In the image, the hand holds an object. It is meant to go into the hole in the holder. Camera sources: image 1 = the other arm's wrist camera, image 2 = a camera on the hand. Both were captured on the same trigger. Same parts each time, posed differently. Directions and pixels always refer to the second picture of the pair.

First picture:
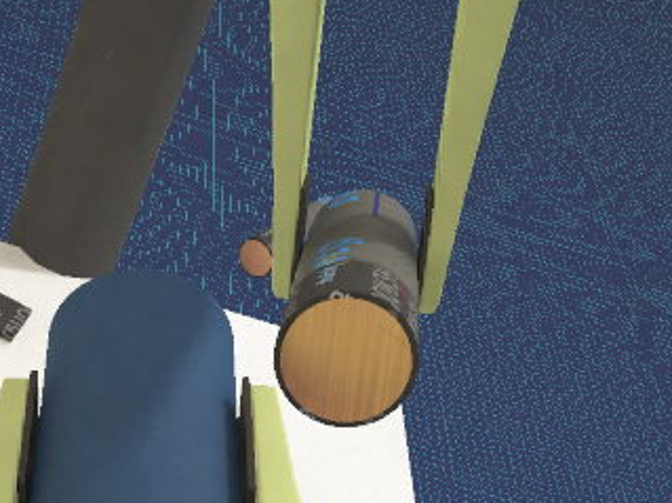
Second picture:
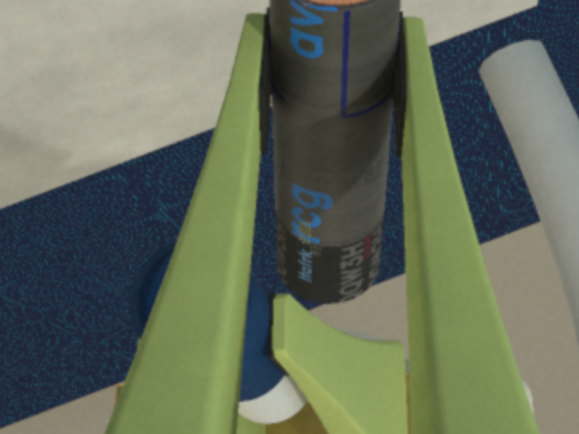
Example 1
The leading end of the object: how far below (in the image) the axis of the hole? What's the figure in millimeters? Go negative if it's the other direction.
-4.4

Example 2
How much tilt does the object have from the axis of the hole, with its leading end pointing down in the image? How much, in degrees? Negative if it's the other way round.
20

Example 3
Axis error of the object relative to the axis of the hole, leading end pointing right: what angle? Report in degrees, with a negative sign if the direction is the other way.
-10

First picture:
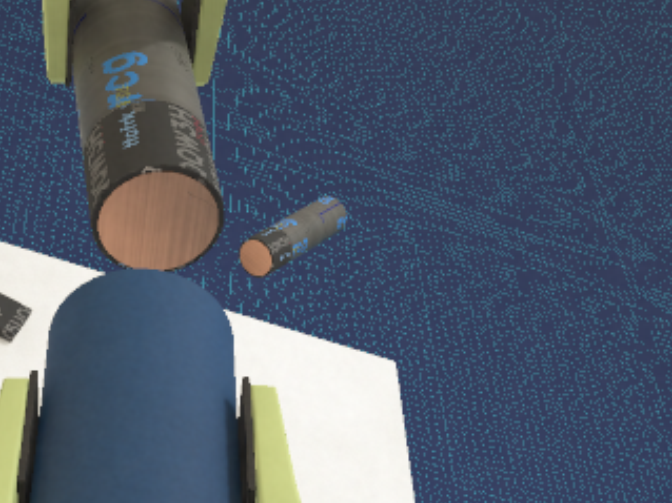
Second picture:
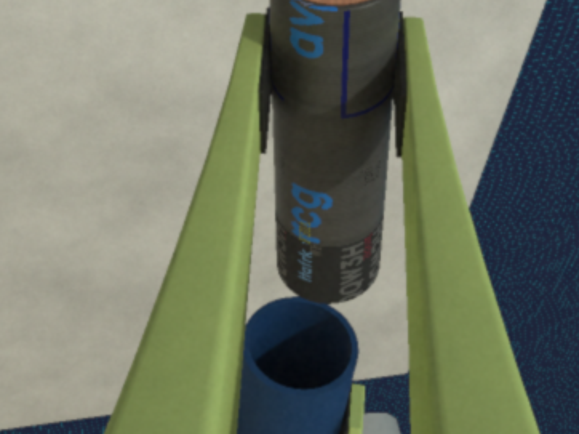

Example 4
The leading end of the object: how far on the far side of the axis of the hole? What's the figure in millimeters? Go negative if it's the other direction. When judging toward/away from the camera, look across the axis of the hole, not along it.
-0.8

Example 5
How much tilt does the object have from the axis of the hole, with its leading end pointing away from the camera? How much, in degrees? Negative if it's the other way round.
4

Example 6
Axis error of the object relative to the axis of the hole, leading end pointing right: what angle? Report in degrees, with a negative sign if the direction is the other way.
6
